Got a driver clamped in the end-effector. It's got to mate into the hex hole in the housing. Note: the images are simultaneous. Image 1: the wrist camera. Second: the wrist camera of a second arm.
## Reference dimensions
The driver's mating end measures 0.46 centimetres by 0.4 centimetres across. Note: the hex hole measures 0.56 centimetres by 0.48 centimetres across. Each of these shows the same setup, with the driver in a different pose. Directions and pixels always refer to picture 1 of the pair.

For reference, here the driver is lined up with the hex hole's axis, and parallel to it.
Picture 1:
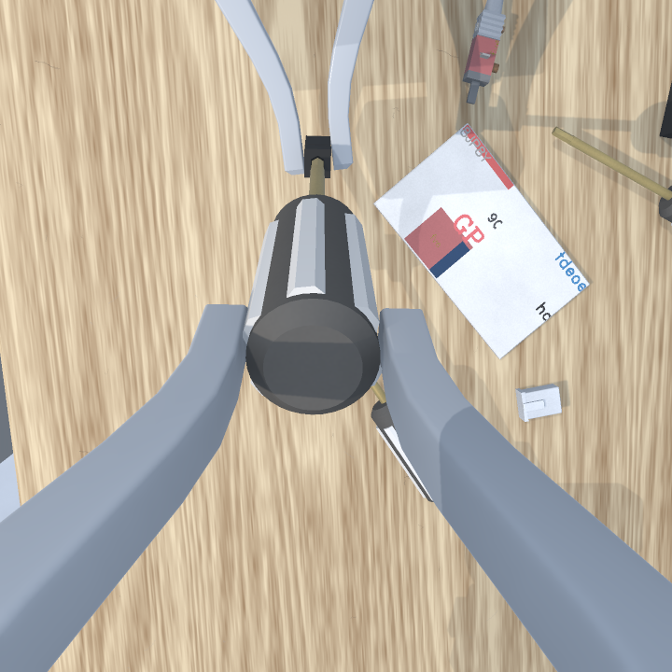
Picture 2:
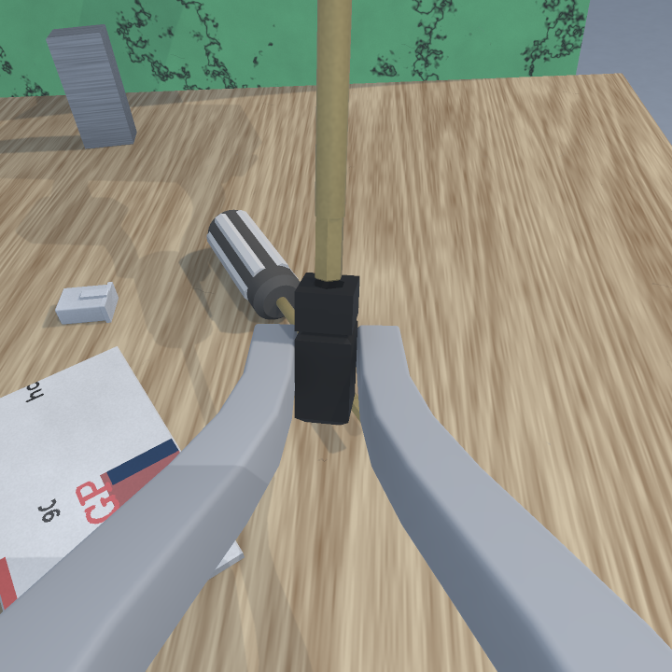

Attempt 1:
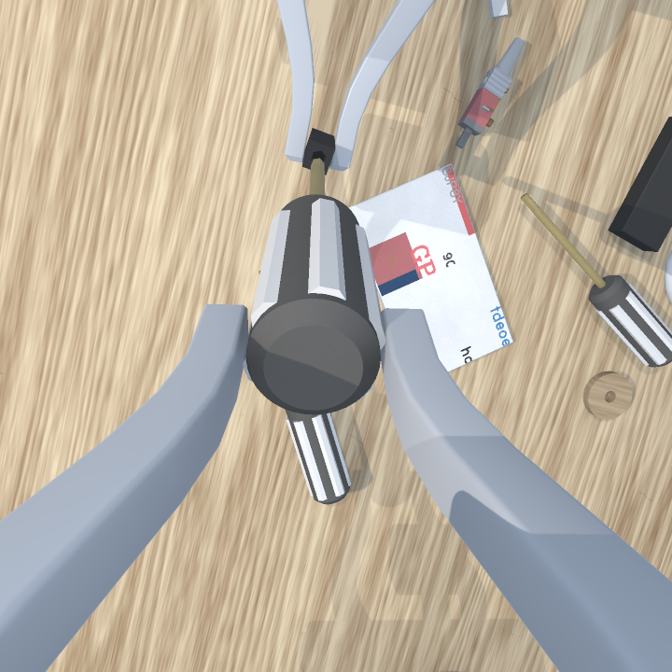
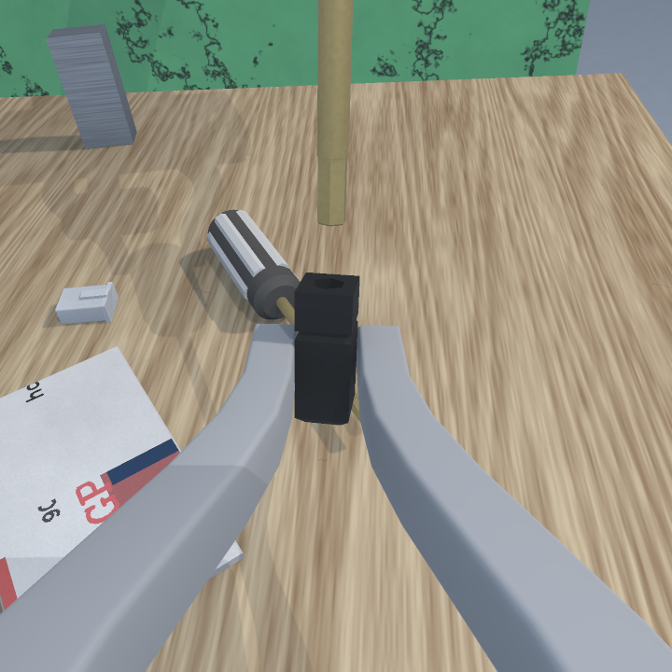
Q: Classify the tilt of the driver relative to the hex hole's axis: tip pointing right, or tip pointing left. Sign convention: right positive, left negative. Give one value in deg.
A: 0

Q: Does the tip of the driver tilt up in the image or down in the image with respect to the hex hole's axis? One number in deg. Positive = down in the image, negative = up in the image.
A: 1
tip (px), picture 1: (317, 164)
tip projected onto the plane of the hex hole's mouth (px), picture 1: (318, 157)

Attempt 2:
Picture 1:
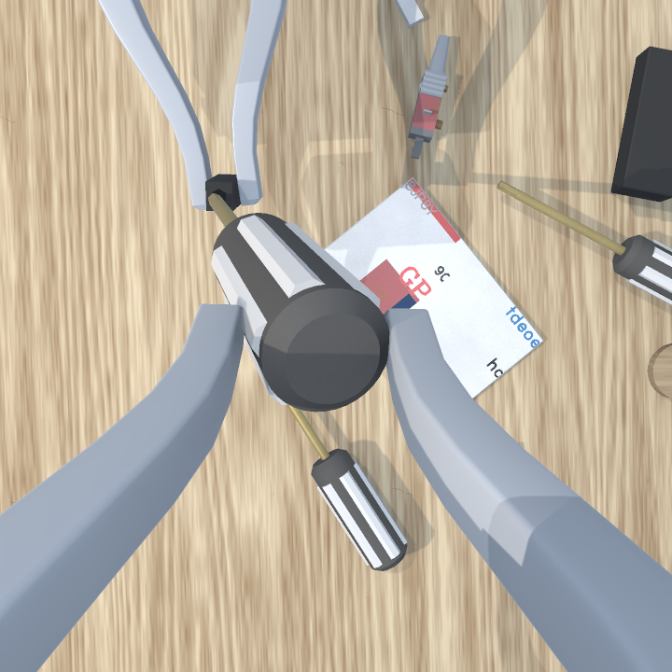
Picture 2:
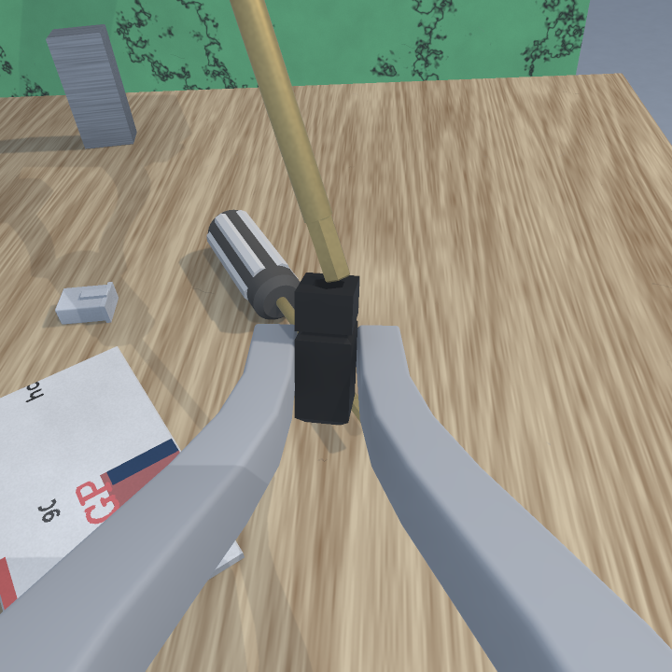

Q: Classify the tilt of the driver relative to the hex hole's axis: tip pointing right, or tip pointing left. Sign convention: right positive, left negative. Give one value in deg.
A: -20

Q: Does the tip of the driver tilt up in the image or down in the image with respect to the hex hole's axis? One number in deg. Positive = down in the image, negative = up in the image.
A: -2
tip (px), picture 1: (214, 199)
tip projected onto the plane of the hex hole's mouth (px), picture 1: (214, 199)

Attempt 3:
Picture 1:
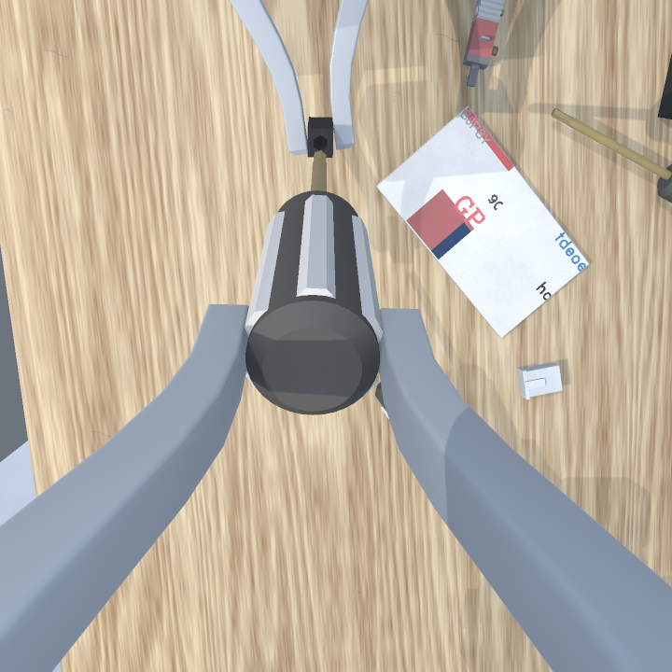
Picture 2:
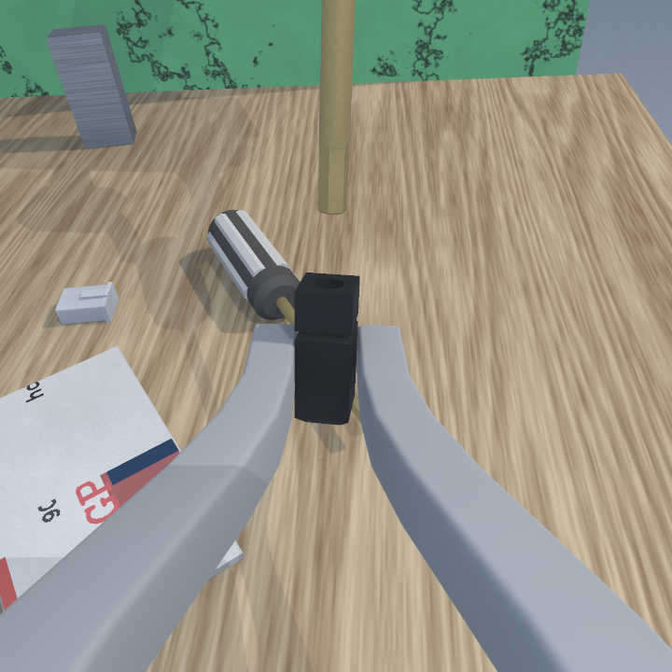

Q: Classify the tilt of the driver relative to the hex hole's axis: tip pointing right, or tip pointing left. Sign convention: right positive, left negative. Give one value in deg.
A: 0

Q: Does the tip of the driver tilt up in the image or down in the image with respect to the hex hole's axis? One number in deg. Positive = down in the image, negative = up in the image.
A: -1
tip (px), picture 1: (319, 156)
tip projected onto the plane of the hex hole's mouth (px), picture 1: (320, 149)

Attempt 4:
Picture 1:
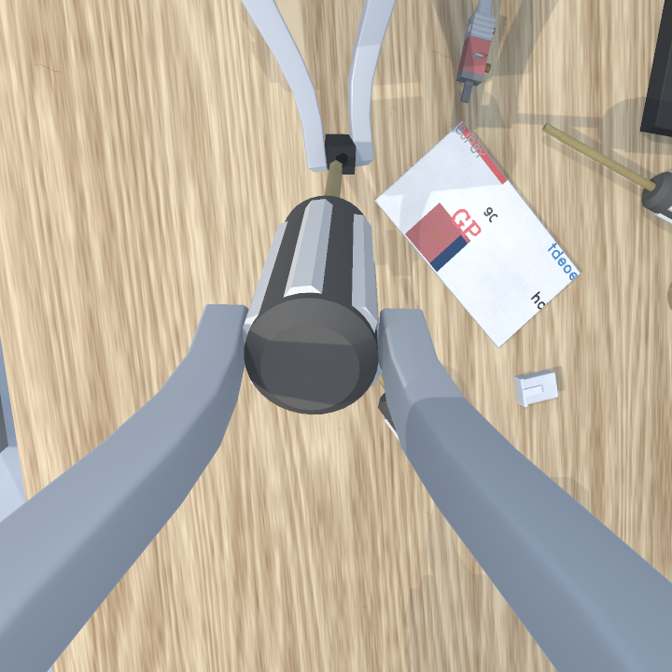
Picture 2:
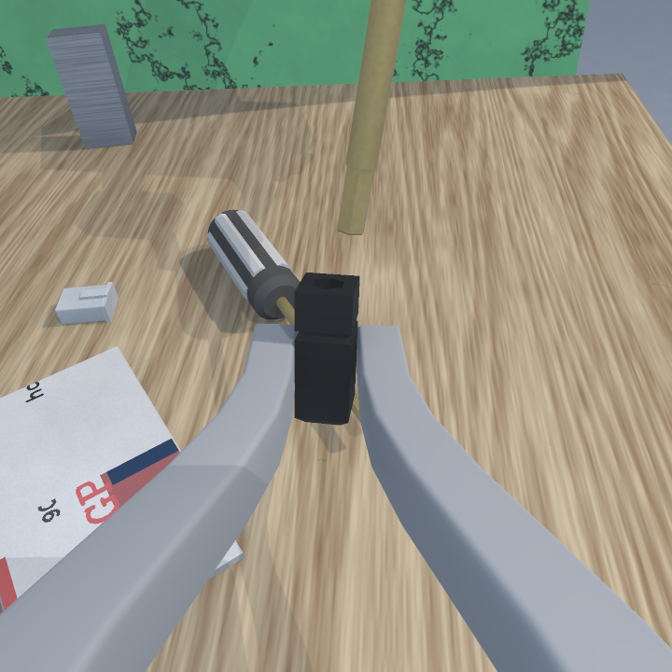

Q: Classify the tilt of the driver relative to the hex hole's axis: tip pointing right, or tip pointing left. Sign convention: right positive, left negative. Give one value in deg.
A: 7
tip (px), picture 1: (336, 166)
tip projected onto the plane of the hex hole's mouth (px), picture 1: (333, 160)

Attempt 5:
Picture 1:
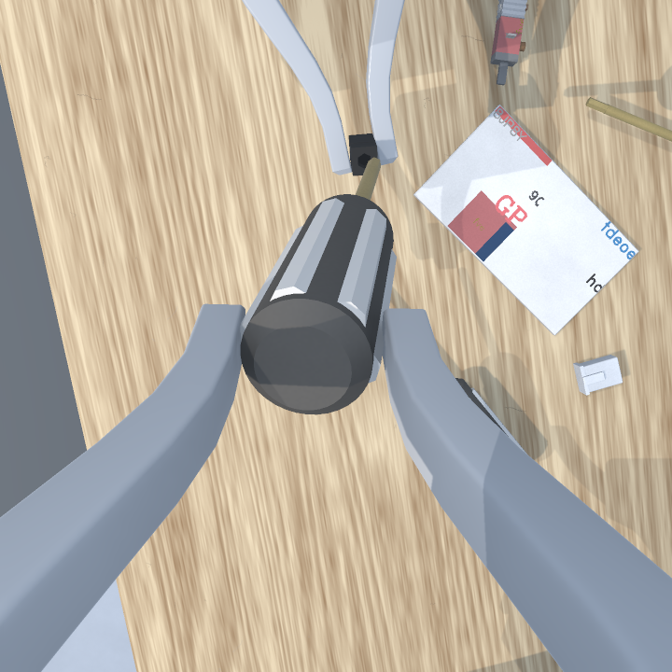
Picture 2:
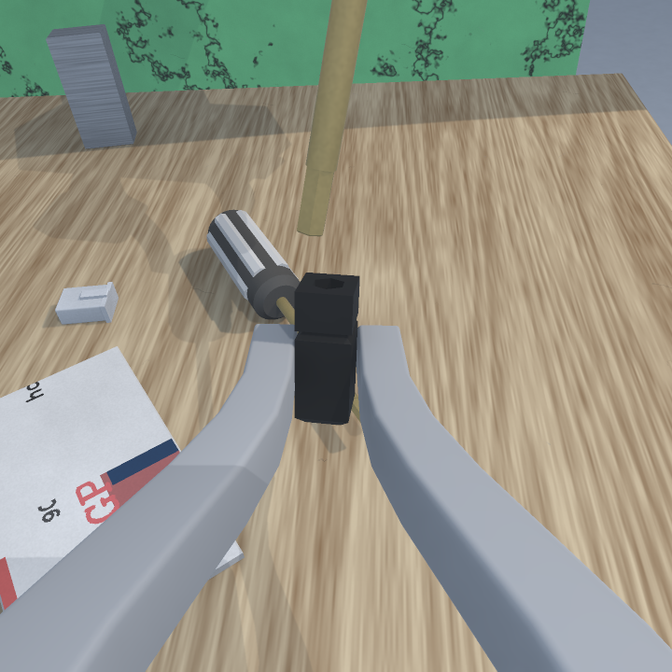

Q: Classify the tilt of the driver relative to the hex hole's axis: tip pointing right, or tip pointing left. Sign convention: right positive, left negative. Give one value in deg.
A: 9

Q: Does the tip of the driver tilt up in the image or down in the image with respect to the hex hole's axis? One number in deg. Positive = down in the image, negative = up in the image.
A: 0
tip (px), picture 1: (374, 163)
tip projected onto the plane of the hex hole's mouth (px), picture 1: (372, 158)
